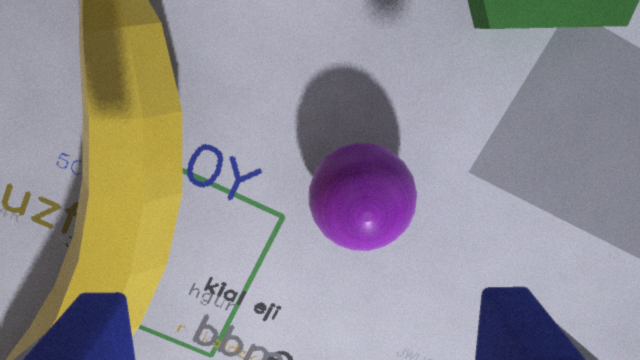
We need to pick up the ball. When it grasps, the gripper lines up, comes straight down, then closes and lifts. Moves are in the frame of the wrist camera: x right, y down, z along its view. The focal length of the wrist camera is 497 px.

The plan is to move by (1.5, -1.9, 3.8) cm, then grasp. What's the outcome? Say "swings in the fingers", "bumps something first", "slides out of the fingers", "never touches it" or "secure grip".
slides out of the fingers

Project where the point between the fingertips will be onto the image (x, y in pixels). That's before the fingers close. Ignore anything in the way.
(366, 218)

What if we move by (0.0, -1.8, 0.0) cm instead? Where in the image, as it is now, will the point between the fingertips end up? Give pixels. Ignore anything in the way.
(305, 238)

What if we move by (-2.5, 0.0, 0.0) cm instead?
(168, 337)

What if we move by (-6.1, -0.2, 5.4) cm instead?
(102, 270)

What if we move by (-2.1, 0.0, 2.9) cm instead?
(222, 298)
